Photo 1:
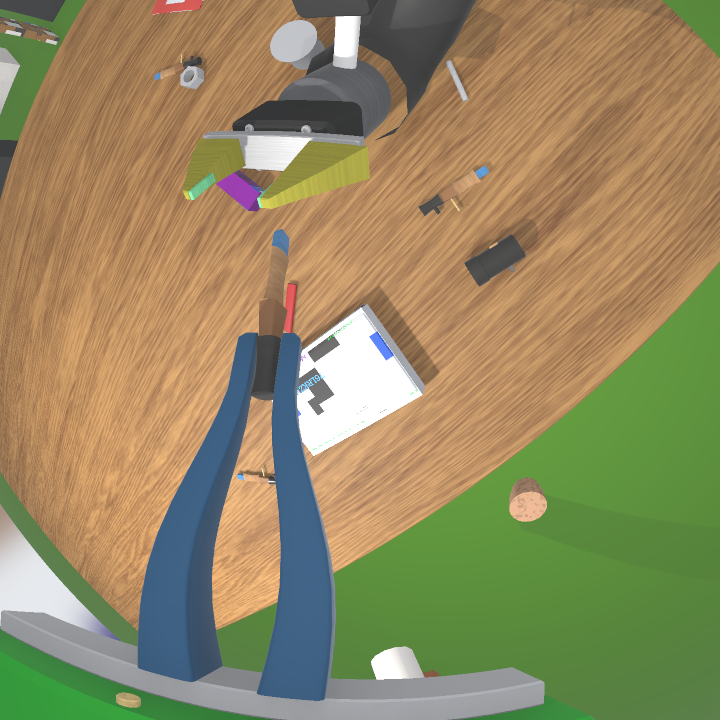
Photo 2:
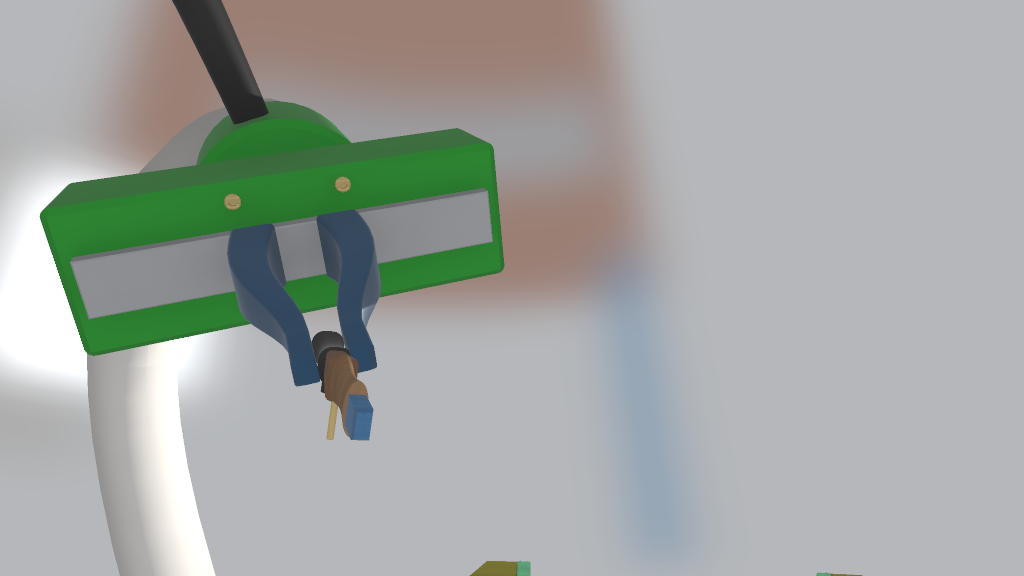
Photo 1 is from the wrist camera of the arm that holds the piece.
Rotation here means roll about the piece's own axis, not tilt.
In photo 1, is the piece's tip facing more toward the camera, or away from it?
Away
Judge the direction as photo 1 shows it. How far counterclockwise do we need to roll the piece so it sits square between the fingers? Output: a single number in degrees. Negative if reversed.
-18.0
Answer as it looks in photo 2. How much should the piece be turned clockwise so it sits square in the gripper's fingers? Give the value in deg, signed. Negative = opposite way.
-18.0
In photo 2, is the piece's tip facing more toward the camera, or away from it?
Toward
